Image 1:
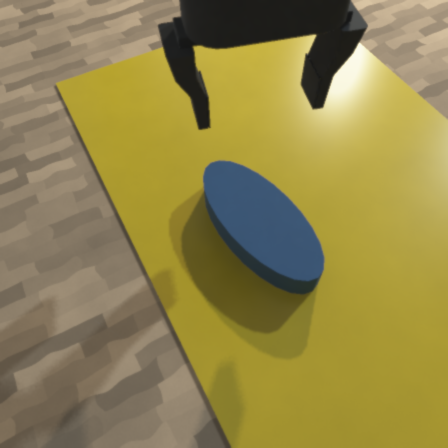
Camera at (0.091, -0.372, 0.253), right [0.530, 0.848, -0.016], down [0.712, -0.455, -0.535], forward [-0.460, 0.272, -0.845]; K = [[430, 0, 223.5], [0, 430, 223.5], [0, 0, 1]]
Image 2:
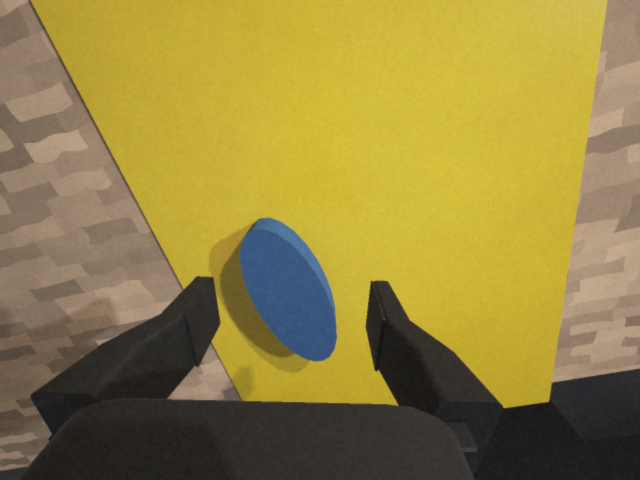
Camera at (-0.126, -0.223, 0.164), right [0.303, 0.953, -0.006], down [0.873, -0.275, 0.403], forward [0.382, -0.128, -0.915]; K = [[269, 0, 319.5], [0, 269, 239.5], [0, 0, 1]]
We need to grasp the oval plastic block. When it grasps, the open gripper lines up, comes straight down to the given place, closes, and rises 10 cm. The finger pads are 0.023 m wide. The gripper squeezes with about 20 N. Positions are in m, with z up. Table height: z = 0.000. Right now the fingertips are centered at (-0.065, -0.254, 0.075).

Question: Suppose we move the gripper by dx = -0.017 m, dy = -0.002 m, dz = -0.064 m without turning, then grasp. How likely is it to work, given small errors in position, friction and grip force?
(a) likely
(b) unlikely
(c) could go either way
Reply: b

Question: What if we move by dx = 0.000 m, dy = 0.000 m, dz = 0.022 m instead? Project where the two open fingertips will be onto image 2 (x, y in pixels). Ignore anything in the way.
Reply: (193, 342) and (378, 346)

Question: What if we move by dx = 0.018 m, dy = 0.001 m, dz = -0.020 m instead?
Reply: (249, 303) and (371, 306)

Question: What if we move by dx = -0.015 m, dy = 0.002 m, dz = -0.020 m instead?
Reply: (223, 245) and (358, 249)

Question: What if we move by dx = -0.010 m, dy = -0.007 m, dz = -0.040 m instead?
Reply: (222, 243) and (338, 246)

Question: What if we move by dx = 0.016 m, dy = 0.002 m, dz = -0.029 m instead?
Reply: (254, 289) and (369, 292)

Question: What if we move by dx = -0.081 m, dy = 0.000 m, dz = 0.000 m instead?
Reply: (92, 81) and (302, 87)

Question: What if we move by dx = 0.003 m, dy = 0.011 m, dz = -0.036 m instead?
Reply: (263, 258) and (379, 261)
